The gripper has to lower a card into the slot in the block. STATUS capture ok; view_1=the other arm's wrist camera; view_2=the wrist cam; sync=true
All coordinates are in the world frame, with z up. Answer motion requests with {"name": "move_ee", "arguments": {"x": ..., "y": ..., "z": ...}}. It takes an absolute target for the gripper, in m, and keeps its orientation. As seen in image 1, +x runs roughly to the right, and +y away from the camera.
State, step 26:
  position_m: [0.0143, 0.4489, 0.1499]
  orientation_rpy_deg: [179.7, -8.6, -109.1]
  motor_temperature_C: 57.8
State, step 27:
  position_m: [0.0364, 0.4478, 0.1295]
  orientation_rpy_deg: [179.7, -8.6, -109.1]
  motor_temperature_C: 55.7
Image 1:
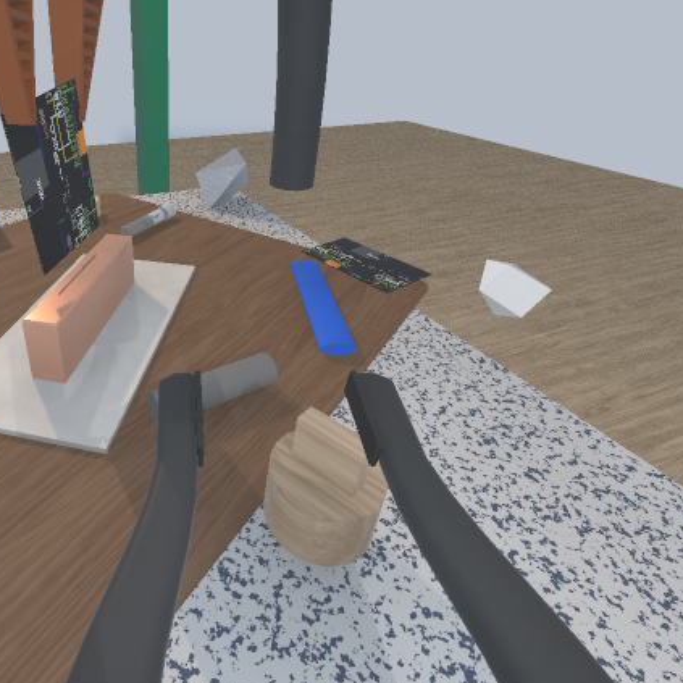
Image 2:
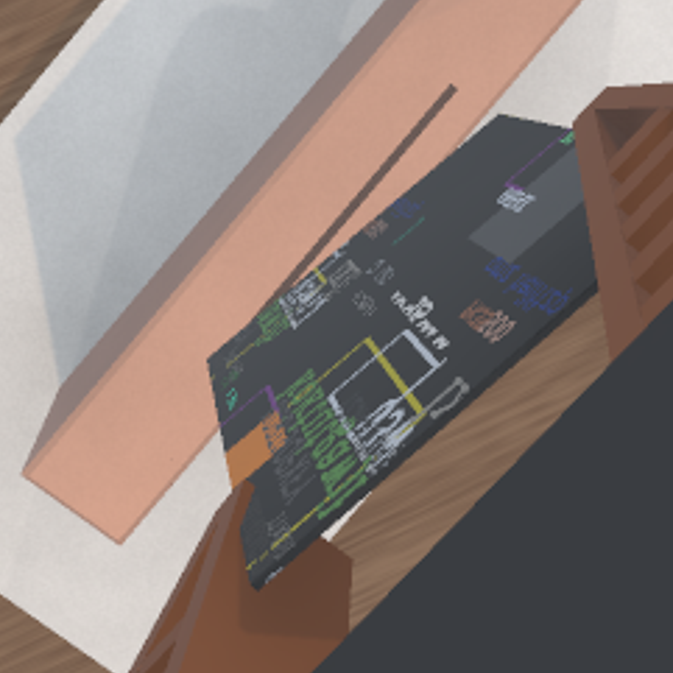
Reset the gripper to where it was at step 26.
{"name": "move_ee", "arguments": {"x": 0.0143, "y": 0.4489, "z": 0.1499}}
